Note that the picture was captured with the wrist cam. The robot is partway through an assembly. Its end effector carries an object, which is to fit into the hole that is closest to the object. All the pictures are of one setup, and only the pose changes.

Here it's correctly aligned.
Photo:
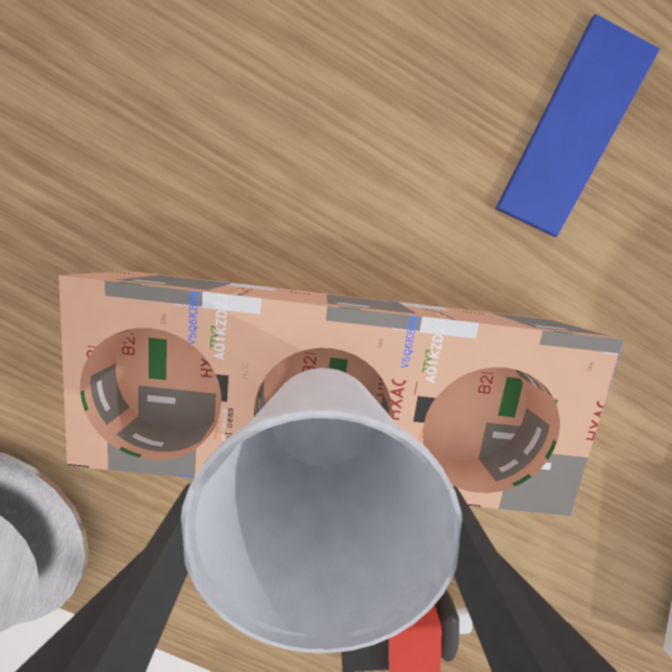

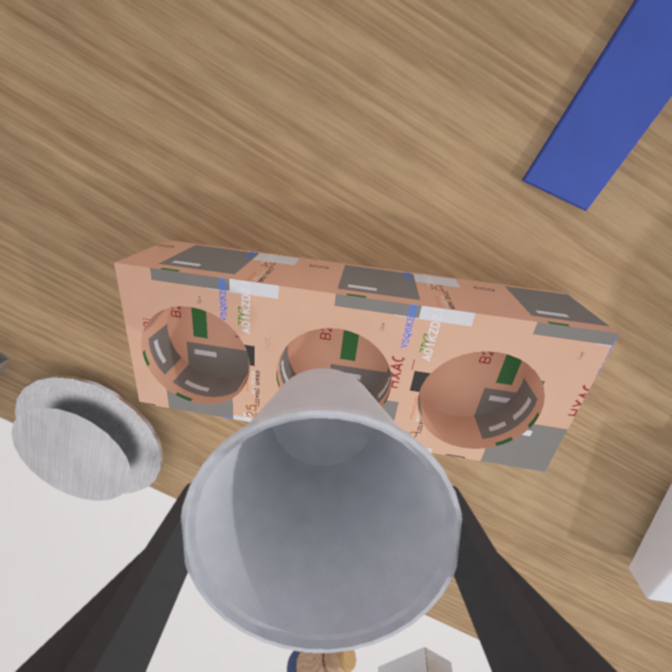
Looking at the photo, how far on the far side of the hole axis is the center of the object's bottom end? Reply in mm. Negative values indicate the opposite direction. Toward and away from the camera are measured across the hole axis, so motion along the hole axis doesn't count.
-4.1
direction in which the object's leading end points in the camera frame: [0.00, -0.21, 0.98]
